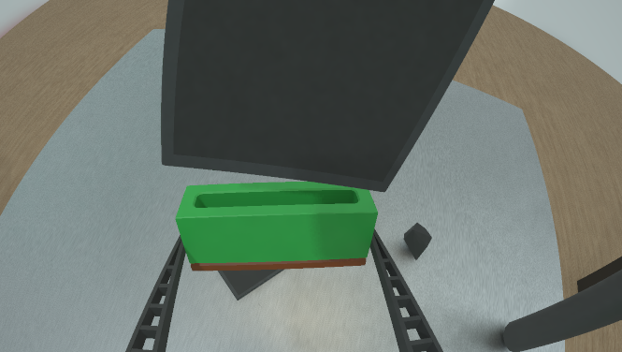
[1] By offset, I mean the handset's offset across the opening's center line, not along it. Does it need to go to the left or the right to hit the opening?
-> left

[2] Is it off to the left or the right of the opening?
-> right

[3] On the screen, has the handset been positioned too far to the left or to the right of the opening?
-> It has been positioned too far to the right.

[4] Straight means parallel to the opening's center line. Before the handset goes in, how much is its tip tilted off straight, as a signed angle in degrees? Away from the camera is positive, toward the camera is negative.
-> +8°

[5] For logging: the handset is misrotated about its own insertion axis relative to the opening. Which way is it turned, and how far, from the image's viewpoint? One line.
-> counterclockwise 4 degrees

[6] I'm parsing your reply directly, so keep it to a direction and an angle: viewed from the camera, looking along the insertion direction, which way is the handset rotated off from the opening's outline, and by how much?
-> counterclockwise 4°

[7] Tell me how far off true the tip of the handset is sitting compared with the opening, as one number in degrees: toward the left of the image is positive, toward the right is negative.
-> 14°

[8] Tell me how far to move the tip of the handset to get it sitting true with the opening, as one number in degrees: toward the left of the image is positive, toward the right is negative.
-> -14°

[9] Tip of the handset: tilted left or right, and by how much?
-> Left by 14°

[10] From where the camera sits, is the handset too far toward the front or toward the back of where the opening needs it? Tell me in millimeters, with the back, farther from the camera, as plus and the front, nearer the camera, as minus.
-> -31.3 mm

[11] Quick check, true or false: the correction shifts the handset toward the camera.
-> False
